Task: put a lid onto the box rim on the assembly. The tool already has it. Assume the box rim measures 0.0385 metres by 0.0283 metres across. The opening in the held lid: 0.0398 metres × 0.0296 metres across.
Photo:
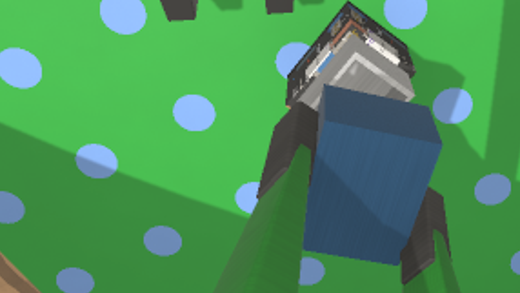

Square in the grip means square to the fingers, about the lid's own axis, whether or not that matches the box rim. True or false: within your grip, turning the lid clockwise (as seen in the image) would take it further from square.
False

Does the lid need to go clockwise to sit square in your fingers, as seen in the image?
Yes

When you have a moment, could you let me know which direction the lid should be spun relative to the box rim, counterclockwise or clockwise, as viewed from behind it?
Clockwise
